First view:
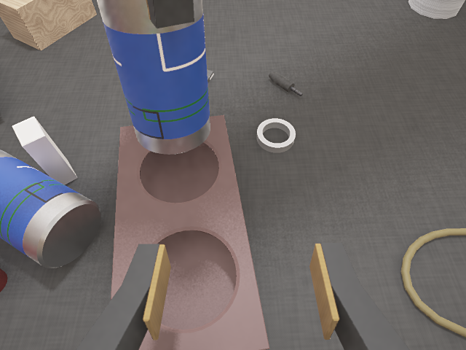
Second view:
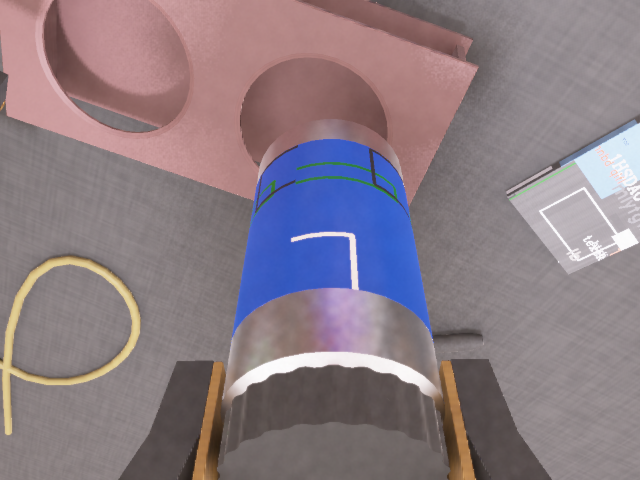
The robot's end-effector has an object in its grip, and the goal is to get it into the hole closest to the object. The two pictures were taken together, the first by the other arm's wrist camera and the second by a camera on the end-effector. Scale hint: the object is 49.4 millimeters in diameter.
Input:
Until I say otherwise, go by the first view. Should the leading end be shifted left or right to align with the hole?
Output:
left

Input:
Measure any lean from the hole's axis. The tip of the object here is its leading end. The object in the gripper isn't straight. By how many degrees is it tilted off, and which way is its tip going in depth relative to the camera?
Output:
9°, tip toward the camera

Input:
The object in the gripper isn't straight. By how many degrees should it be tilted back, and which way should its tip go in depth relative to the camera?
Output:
9°, tip away from the camera

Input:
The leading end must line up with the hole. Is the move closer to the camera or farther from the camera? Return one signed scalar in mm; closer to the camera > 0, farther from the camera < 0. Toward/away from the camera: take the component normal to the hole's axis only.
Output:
+11.3

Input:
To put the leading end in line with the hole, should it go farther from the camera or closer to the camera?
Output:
closer

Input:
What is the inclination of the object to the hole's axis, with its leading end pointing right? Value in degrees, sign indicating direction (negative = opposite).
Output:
-3

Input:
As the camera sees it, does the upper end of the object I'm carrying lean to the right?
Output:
Yes
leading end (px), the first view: x=174, y=131
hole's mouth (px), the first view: x=179, y=167
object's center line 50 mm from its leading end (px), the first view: x=162, y=61
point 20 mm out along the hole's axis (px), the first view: x=175, y=150
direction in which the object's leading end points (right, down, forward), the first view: [0.00, 0.68, 0.73]
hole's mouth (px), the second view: x=311, y=133
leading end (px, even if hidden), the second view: x=329, y=179
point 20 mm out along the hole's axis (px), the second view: x=302, y=158
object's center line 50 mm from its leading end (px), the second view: x=330, y=283
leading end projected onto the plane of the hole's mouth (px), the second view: x=339, y=145
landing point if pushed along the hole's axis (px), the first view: x=179, y=154

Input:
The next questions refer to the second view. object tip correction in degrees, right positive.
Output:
10

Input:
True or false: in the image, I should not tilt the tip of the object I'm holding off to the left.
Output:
True
